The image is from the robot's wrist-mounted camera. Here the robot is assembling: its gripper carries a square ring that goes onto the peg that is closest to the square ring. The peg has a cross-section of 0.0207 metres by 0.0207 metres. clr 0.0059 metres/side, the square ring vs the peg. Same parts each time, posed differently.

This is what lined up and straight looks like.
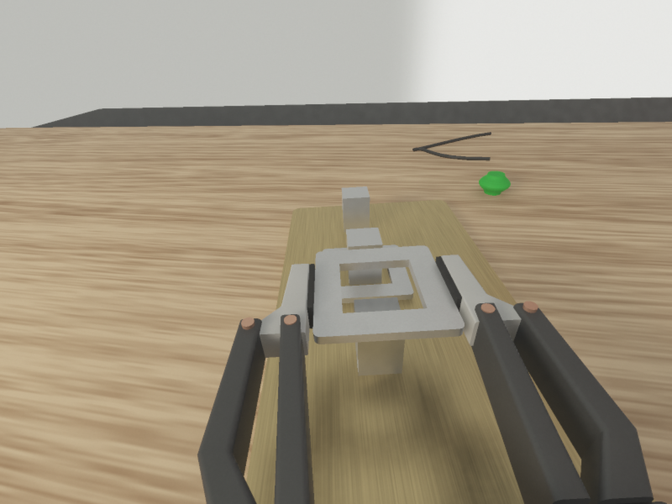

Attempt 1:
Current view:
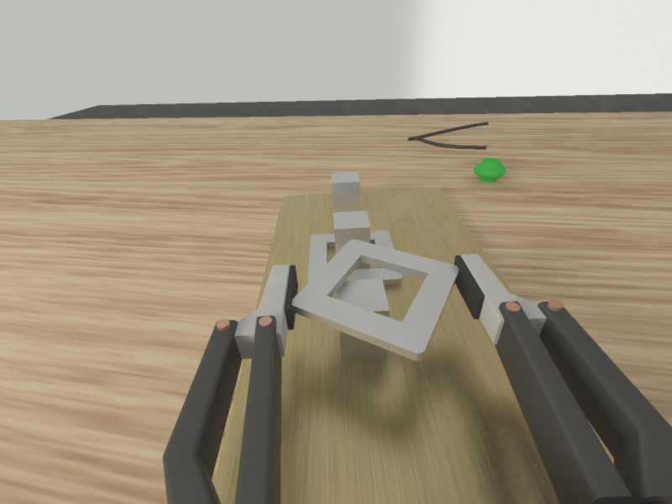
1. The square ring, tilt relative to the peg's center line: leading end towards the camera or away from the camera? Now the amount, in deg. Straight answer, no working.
0 degrees
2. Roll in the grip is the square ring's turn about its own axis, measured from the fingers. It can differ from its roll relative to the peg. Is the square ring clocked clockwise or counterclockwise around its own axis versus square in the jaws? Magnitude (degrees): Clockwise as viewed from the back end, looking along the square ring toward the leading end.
31 degrees clockwise
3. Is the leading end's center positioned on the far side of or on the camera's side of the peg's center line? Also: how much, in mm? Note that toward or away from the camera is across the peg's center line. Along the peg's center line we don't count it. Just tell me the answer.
2 mm to the far side
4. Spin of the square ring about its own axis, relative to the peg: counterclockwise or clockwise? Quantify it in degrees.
31 degrees clockwise

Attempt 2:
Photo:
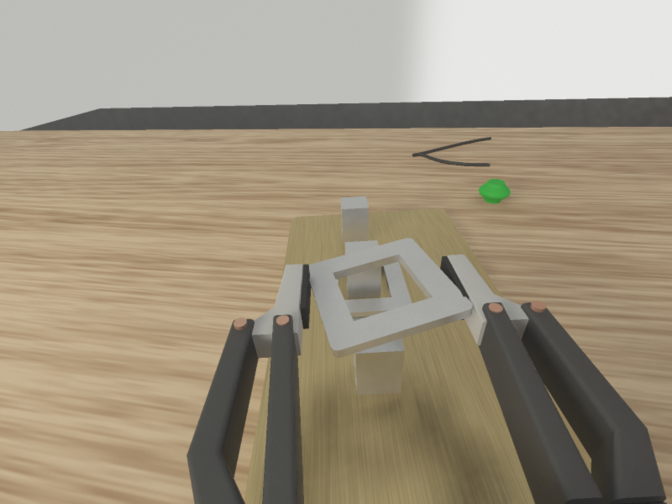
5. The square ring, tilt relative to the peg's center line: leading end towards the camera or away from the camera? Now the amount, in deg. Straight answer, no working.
1 degree away
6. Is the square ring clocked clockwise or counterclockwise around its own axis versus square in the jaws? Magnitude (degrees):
13 degrees counterclockwise
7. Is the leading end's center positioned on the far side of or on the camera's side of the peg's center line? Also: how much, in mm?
6 mm to the far side
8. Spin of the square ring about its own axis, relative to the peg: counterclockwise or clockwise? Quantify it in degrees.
13 degrees counterclockwise
